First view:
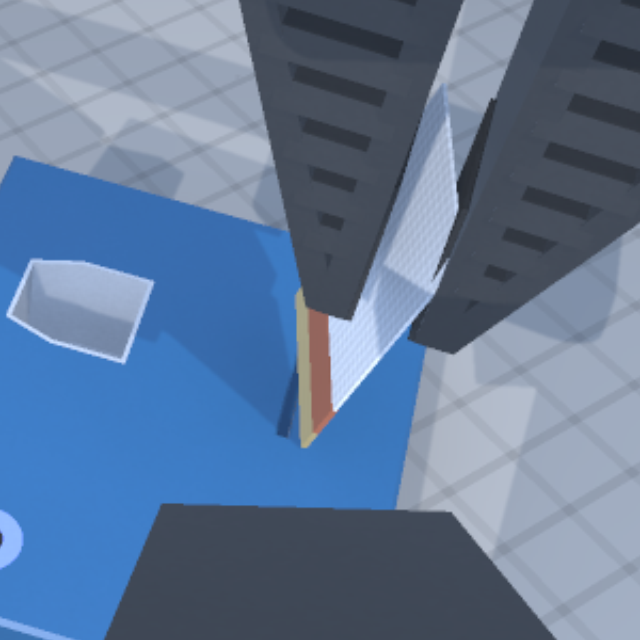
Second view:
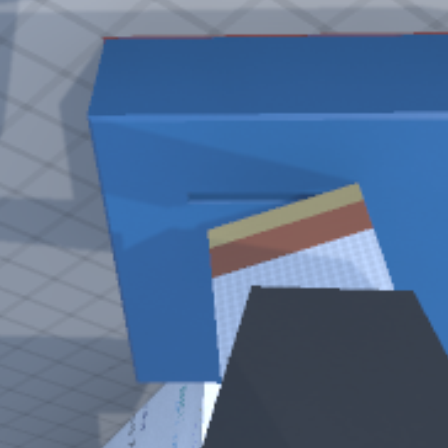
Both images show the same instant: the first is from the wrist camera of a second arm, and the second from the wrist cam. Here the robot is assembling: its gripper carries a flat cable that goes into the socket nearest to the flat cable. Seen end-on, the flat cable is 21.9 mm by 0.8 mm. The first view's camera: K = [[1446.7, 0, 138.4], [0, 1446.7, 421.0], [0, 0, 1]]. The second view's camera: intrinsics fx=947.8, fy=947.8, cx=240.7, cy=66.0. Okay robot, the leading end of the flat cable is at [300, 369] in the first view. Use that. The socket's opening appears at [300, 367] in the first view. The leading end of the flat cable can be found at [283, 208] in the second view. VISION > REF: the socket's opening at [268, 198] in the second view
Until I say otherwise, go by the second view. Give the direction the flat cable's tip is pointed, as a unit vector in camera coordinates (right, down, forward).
[-0.08, -0.46, 0.88]
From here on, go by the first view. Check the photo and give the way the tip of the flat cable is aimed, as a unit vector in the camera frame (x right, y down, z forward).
[-0.26, 0.44, 0.86]
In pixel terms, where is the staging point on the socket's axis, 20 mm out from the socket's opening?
[336, 260]
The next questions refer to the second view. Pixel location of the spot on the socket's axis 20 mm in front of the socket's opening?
[267, 315]
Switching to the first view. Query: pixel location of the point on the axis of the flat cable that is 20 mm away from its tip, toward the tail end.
[363, 286]
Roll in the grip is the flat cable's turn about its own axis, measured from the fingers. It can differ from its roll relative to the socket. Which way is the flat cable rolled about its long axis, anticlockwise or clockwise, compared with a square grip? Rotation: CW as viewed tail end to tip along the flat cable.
Anticlockwise
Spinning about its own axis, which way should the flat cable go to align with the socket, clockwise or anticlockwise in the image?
It should go clockwise.
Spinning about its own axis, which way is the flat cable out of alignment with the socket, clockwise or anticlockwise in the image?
It's out anticlockwise.
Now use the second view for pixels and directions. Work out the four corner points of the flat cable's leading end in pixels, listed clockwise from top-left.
[208, 229], [356, 183], [358, 187], [210, 234]
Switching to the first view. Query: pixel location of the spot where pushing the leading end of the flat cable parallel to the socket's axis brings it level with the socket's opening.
[297, 379]
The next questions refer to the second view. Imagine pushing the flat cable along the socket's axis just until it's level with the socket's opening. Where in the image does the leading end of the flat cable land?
[283, 198]
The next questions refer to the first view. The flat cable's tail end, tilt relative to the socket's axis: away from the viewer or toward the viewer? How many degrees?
6° toward
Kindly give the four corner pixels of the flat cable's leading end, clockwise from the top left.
[295, 295], [301, 296], [306, 447], [300, 446]
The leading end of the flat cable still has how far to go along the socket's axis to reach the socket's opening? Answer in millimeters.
2.0 mm
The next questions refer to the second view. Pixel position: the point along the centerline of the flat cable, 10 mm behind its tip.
[292, 254]
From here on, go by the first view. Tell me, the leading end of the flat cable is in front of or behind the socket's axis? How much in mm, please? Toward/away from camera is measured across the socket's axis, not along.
2.0 mm in front
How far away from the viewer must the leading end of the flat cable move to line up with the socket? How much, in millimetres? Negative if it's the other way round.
2.0
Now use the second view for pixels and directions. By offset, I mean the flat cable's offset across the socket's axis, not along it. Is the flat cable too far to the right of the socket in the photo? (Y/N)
Y
